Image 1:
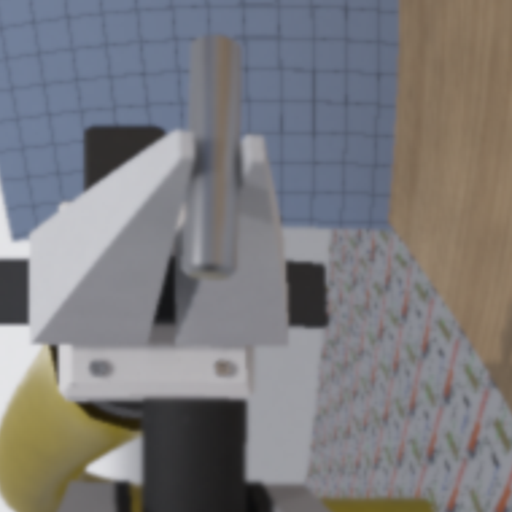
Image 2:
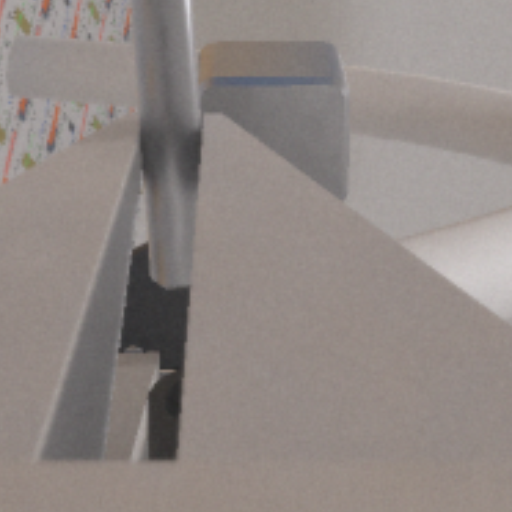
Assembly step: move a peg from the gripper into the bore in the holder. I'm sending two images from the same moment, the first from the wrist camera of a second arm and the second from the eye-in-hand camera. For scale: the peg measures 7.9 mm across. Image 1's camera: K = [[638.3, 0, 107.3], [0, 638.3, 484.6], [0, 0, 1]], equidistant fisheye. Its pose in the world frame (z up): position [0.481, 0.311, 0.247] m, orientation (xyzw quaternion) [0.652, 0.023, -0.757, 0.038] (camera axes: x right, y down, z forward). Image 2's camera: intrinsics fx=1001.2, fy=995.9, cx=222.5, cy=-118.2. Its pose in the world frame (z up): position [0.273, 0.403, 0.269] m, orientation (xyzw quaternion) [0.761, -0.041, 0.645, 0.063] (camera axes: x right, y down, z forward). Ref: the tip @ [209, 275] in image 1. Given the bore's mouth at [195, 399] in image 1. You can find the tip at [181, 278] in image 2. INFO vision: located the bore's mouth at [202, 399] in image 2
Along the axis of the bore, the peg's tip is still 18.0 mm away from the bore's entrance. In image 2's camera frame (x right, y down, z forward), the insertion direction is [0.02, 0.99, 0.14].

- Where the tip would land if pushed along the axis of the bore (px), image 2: [185, 405]
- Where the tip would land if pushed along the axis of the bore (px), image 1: [209, 400]
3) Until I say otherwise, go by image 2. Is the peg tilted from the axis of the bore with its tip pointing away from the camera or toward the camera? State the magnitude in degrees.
2.9° toward
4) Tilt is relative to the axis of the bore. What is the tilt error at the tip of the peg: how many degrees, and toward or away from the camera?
2.9° toward the camera
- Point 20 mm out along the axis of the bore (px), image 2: [198, 258]
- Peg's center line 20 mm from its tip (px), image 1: [213, 148]
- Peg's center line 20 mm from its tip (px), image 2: [170, 128]
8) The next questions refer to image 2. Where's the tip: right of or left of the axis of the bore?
Left
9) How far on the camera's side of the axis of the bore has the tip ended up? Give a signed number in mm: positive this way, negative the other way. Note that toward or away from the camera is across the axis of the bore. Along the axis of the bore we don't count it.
1.2
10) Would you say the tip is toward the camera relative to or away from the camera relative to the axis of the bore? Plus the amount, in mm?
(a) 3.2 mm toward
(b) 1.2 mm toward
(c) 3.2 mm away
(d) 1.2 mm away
b
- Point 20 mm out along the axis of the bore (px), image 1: [194, 259]
